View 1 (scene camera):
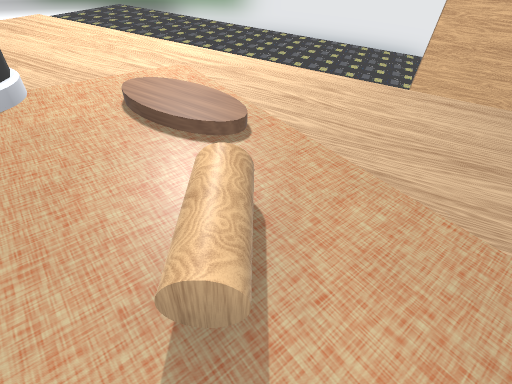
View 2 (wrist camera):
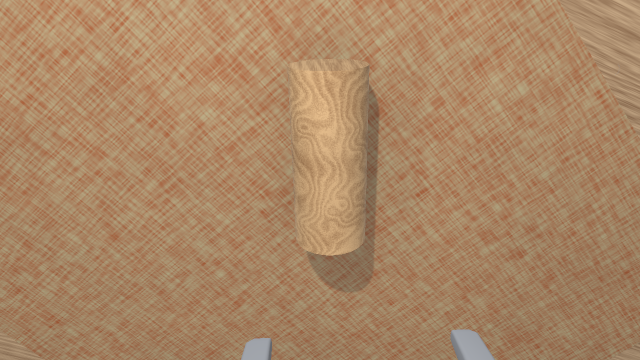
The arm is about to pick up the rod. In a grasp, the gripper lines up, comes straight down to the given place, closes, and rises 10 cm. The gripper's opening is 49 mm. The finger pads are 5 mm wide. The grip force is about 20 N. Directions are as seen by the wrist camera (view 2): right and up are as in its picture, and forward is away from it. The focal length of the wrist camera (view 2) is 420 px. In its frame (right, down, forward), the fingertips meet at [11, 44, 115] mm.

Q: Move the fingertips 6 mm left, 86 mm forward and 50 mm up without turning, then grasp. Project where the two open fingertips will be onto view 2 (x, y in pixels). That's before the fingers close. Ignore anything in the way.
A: [279, 169] and [381, 165]

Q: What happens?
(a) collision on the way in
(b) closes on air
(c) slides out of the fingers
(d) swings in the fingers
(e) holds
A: c

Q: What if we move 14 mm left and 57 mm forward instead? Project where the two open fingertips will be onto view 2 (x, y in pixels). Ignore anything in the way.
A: [254, 288] and [373, 283]

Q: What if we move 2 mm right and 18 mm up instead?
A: [279, 277] and [458, 269]

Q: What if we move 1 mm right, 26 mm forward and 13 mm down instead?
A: [283, 351] and [429, 345]
